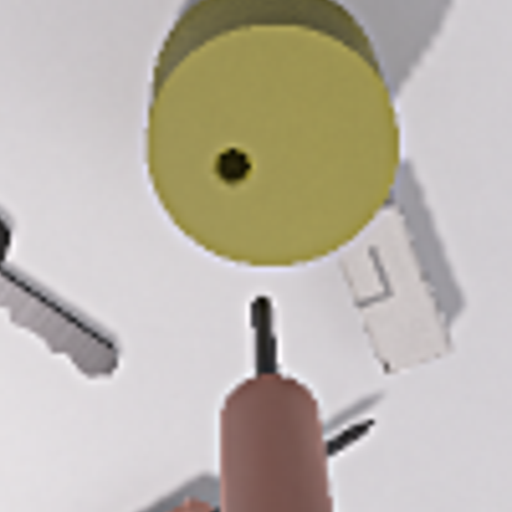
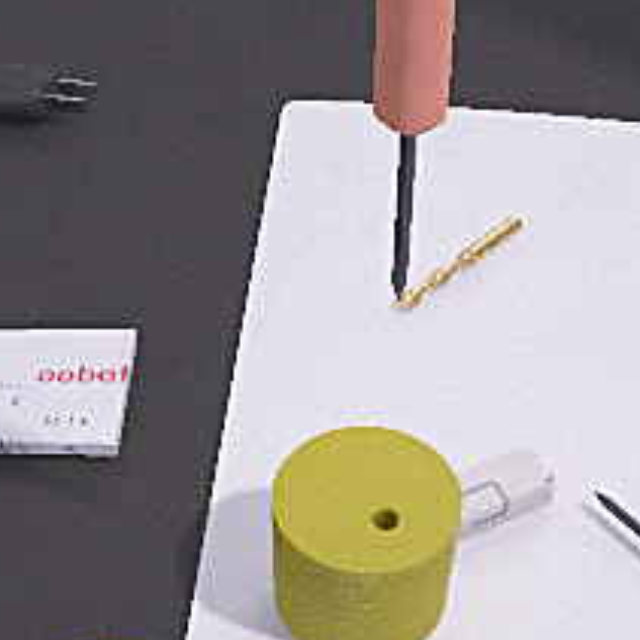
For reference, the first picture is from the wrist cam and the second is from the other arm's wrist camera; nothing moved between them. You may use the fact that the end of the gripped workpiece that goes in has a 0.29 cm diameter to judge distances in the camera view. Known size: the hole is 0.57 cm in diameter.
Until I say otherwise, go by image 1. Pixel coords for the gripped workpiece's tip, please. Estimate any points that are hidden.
[260, 294]
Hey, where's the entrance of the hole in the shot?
[233, 166]
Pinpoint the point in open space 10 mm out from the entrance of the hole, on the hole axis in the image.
[233, 185]
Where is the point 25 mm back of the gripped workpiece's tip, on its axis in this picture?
[266, 369]
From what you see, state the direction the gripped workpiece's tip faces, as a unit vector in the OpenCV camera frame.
[-0.07, -0.26, 0.96]
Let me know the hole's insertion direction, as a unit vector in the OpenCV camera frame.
[-0.07, -0.26, 0.96]
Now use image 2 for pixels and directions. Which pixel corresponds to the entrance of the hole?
[385, 518]
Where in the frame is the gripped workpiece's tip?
[398, 300]
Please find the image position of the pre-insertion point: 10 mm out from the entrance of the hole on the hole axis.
[388, 488]
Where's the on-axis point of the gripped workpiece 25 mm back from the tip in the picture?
[405, 187]
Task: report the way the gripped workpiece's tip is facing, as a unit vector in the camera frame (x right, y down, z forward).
[0.04, 0.67, 0.74]
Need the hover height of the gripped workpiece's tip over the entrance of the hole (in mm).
58.9
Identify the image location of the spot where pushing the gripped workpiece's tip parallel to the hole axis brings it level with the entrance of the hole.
[381, 507]
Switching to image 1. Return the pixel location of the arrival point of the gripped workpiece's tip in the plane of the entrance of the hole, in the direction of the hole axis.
[251, 164]
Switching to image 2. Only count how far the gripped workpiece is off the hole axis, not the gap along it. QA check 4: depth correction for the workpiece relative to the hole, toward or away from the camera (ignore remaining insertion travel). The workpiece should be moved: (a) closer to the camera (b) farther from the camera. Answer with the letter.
a
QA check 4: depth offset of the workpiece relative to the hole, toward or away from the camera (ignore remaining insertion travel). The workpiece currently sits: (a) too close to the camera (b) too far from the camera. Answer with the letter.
b
